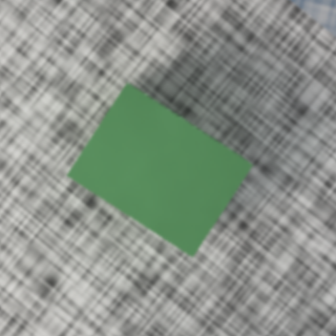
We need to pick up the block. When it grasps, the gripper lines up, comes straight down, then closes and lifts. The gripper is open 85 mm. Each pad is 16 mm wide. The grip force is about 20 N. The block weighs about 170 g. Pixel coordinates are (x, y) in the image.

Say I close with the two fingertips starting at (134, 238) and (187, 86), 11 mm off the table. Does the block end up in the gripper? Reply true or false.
true
